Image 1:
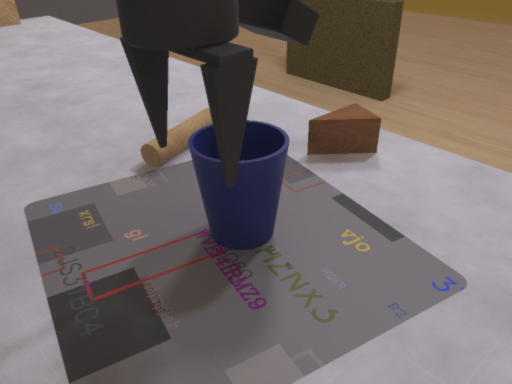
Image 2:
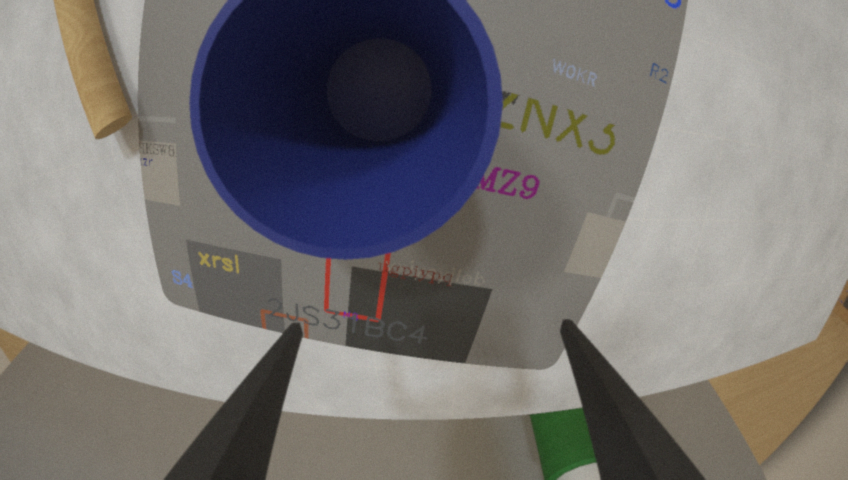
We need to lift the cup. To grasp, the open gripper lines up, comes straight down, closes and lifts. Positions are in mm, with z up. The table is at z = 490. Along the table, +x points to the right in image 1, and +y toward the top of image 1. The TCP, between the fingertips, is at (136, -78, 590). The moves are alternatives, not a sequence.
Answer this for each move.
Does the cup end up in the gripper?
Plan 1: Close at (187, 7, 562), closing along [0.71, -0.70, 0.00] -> No.
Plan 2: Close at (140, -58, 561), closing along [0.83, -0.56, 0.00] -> No.
